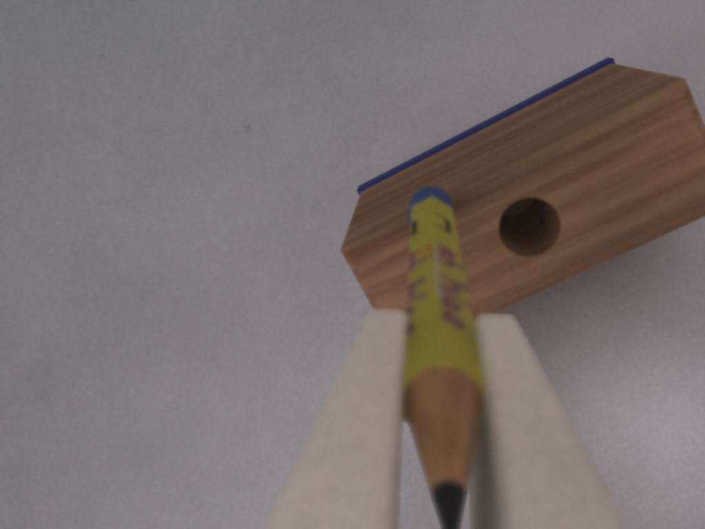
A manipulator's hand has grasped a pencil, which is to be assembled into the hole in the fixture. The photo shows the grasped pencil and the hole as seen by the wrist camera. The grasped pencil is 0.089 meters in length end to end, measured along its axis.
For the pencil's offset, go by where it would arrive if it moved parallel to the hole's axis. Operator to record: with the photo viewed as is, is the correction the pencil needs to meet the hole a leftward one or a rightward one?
Rightward

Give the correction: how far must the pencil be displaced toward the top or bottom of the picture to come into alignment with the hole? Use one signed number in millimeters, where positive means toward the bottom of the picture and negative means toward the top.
+4 mm

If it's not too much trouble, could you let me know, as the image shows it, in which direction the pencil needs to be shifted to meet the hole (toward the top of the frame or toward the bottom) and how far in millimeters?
Toward the bottom of the frame, 4 mm
